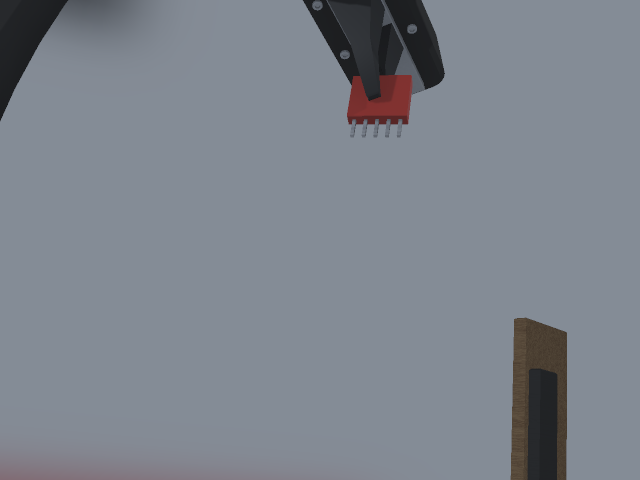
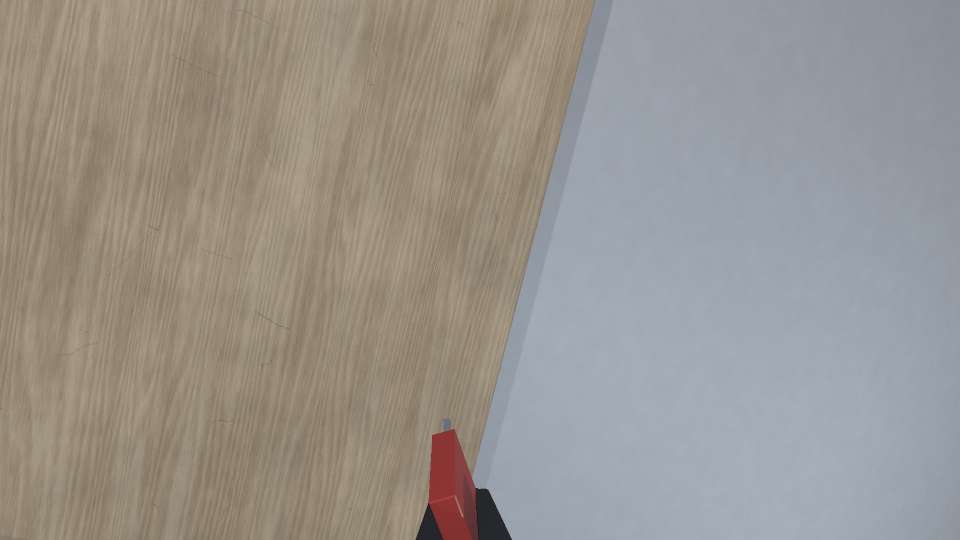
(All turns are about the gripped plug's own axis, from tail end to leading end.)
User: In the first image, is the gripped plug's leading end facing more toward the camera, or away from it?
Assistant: Toward
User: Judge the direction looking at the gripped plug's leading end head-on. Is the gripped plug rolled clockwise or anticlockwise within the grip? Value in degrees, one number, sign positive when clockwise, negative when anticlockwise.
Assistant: 14.3
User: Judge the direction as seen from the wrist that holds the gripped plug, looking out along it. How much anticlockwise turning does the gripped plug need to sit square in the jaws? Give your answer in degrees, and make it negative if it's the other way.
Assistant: -14.3
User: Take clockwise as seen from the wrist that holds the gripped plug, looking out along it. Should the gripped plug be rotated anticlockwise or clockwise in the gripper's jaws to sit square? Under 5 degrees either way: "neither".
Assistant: Clockwise
